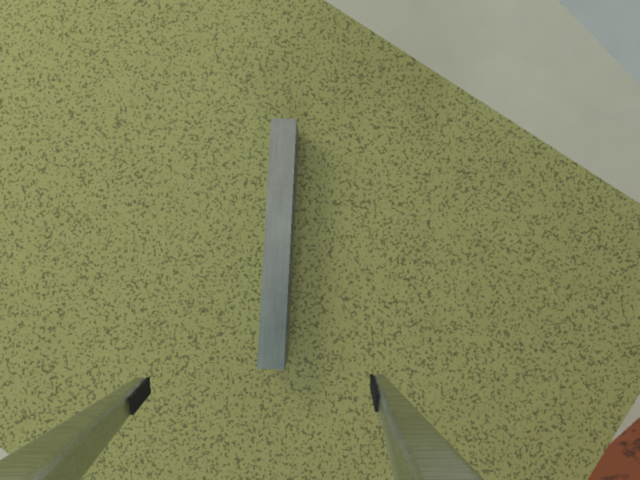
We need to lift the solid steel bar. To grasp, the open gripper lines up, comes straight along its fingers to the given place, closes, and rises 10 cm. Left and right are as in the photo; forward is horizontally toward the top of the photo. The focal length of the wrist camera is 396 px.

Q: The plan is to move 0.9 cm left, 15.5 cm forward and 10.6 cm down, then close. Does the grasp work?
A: No.

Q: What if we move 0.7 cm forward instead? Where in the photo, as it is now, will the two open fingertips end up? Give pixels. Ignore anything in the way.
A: (151, 366) and (369, 363)

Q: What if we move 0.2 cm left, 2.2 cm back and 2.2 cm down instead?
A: (165, 420) and (361, 418)

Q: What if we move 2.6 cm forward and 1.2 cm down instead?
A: (164, 319) and (366, 316)

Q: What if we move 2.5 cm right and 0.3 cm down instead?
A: (213, 383) and (429, 380)

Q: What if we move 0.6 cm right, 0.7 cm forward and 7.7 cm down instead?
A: (216, 340) and (365, 338)

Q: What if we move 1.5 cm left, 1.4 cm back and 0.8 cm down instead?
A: (122, 412) and (333, 409)

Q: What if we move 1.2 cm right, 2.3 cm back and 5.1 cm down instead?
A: (212, 405) and (382, 403)

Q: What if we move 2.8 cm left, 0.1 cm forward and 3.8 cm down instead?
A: (129, 363) and (307, 361)
